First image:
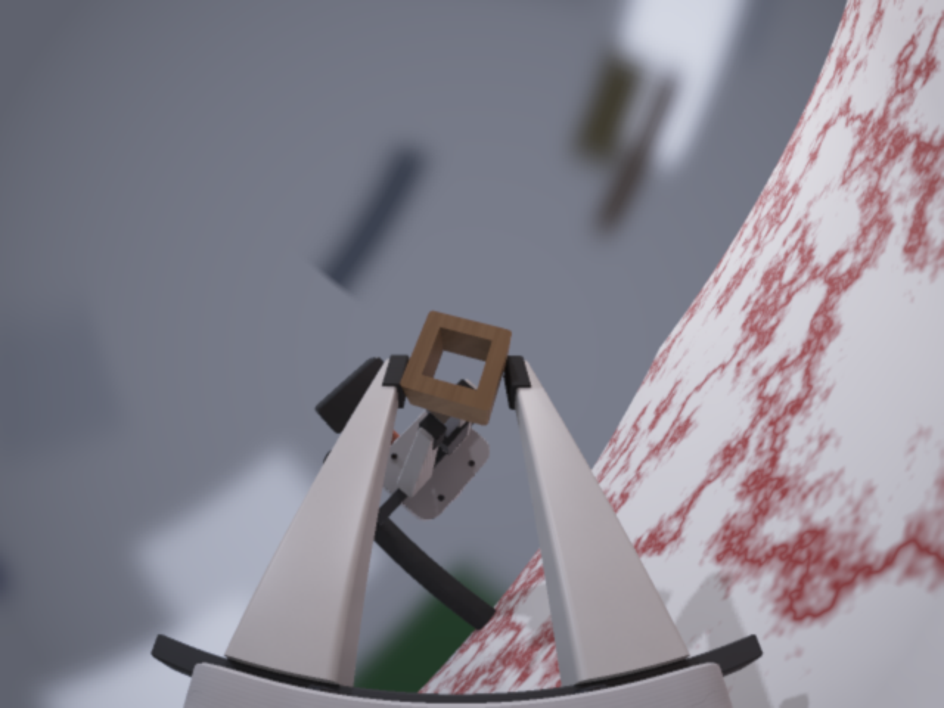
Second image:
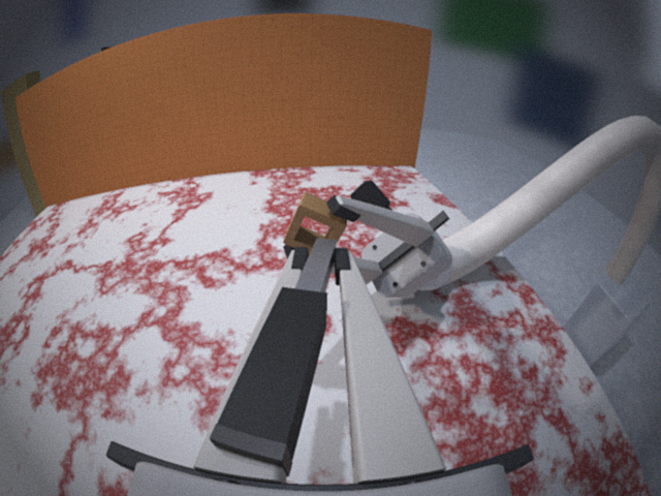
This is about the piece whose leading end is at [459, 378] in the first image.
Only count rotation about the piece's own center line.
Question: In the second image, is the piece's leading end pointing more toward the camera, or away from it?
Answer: Toward
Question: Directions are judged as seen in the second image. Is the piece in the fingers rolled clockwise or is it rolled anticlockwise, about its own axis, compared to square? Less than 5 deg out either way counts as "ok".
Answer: Anticlockwise
